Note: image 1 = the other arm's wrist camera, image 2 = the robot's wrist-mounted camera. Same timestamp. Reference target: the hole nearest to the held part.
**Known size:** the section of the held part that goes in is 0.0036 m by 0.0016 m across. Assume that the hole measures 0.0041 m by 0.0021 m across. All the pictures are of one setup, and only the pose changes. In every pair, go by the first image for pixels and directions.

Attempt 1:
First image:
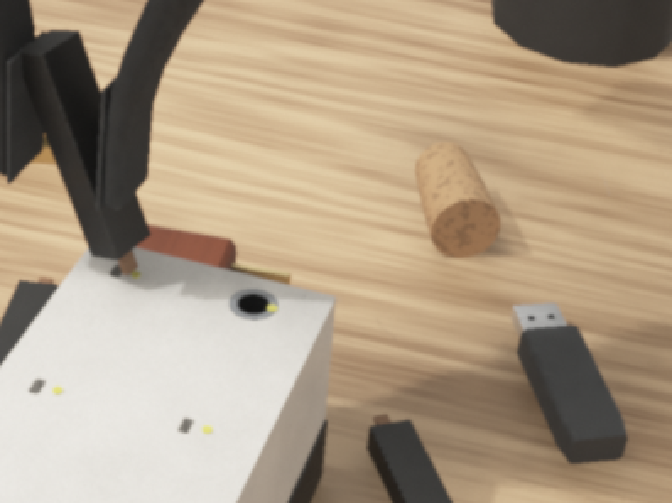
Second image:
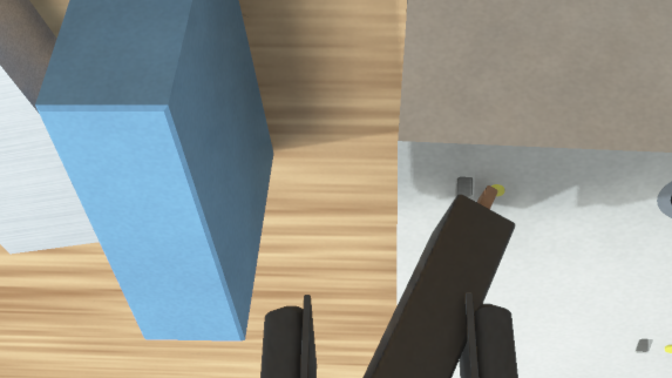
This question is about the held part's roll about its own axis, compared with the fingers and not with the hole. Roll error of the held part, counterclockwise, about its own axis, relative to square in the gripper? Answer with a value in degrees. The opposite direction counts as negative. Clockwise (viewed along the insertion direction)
-19

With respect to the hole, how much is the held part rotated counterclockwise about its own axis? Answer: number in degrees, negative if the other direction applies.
-18
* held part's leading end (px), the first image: (130, 271)

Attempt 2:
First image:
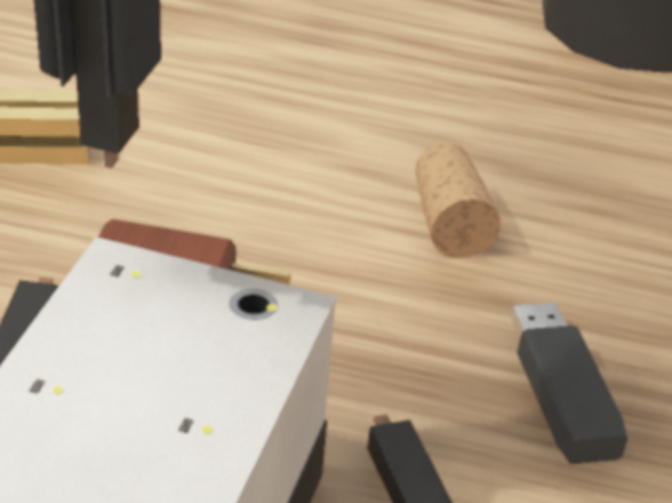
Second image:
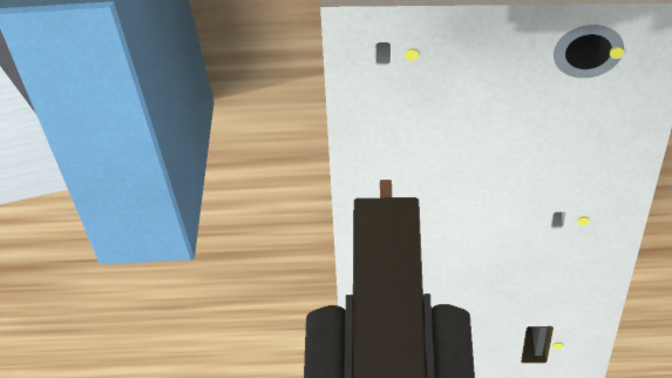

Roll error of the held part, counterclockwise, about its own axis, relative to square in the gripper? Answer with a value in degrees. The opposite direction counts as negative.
0

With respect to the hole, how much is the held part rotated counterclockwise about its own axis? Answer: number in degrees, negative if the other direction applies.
0
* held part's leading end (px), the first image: (111, 163)

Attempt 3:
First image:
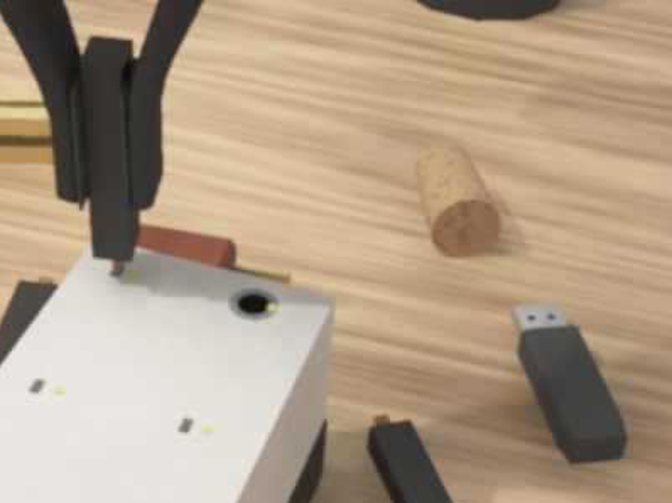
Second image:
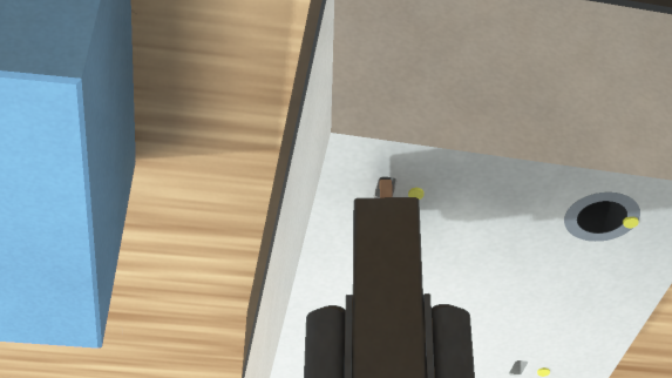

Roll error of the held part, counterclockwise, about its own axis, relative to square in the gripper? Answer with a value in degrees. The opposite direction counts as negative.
0

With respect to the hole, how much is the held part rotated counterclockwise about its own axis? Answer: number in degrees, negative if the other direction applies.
12
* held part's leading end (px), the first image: (117, 269)

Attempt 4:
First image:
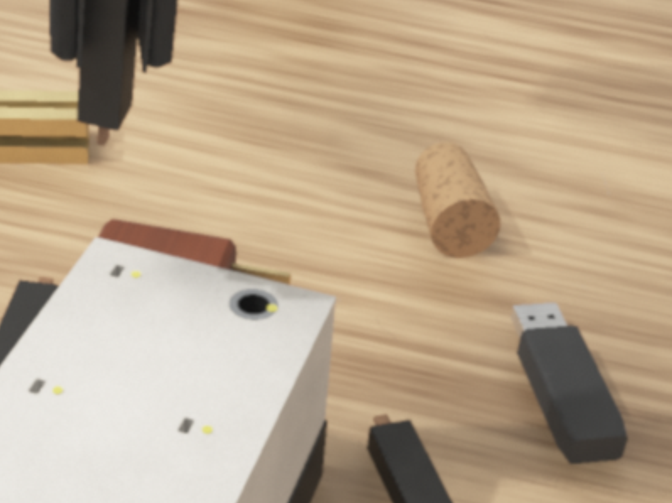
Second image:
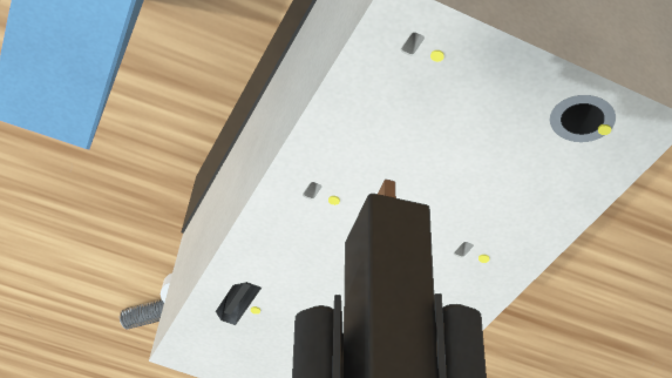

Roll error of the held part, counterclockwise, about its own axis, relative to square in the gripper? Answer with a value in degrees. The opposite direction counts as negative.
-19

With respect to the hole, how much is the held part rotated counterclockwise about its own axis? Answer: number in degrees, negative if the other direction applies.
8
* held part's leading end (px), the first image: (103, 140)
